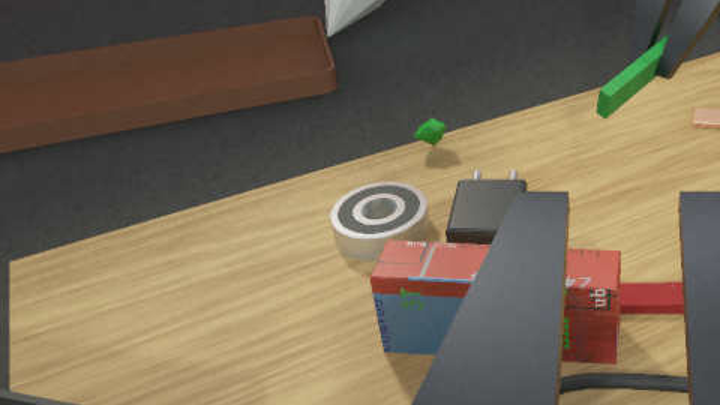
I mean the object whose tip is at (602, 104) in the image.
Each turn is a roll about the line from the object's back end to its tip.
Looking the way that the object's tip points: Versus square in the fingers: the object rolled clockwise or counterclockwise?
counterclockwise
